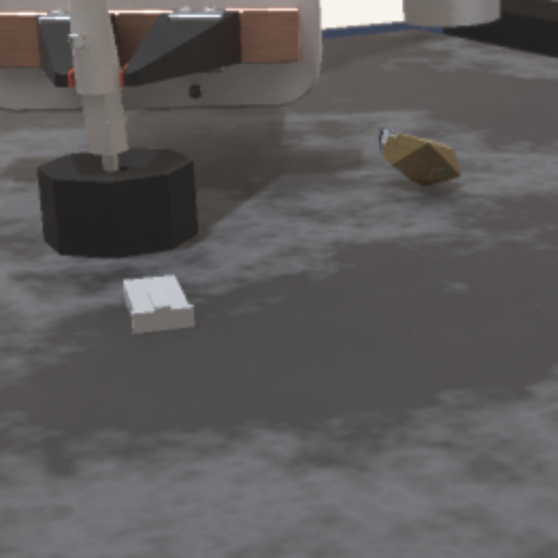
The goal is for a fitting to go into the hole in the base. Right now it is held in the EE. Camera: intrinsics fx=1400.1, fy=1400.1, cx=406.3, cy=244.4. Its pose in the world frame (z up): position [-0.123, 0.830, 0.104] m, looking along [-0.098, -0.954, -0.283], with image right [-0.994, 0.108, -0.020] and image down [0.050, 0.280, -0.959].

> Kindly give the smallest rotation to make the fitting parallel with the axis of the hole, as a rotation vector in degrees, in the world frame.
[2, -3, 0]
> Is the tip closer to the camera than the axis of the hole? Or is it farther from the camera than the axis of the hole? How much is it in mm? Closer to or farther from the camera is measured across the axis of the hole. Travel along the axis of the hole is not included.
Can't tell exactly from this view: somewhere between 4.0 mm closer and 8.0 mm farther. I'd look again from closer, or from another side.
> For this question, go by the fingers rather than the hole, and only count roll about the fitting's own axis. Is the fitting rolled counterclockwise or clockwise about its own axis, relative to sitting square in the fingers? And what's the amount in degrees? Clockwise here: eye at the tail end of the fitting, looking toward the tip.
Unclear from this view: somewhere between 61° clockwise and 2° clockwise. I'd look again from closer, or from another side.
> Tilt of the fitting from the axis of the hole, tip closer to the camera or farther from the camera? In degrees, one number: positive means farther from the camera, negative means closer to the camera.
2
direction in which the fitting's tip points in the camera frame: [0.07, 0.94, 0.33]
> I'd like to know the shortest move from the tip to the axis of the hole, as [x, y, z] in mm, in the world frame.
[-1.9, -1.4, 0.0]
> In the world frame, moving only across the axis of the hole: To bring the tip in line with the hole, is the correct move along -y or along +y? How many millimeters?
Unclear from this view: probably between 5.0 mm -y and 5.0 mm +y. A closer look or another angle would help.
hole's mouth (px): (118, 168)
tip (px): (111, 169)
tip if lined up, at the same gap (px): (118, 168)
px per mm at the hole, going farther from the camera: 0.8
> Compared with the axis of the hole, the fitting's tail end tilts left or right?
left
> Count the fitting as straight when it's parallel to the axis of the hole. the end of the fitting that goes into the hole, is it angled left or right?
right
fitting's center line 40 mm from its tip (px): (91, 29)
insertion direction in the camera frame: [0.02, 0.96, 0.28]
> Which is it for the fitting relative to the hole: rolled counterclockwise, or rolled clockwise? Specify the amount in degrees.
Unclear from this view: somewhere between 70° clockwise and 11° clockwise. I'd look again from closer, or from another side.
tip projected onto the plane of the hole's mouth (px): (111, 170)
